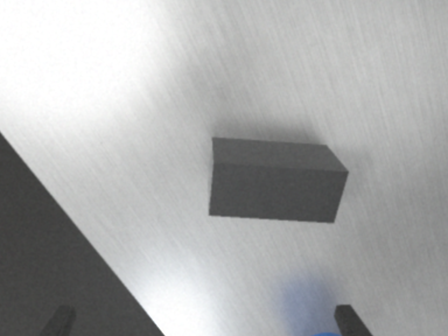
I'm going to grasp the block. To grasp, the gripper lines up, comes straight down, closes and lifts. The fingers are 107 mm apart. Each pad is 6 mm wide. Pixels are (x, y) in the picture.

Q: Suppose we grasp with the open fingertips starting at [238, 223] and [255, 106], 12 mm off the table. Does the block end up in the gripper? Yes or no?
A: Yes
